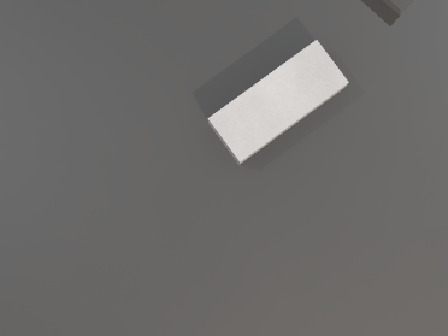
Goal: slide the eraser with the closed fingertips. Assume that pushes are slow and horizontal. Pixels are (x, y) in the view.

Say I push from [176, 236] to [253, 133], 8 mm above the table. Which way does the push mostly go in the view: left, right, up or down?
up

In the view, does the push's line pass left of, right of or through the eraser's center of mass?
Through it

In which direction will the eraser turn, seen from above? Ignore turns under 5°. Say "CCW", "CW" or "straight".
straight
